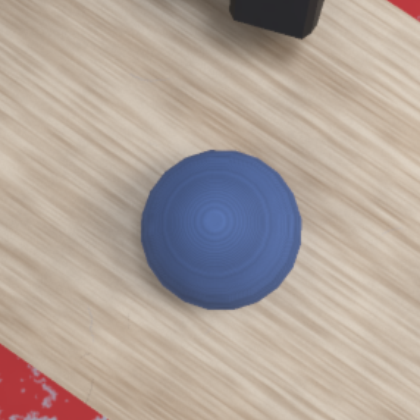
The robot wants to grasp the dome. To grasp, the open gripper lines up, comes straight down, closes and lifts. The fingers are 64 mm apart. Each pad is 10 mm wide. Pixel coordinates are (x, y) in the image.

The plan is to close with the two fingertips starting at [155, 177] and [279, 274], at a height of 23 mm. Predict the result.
It slips out of the fingers as they lift.
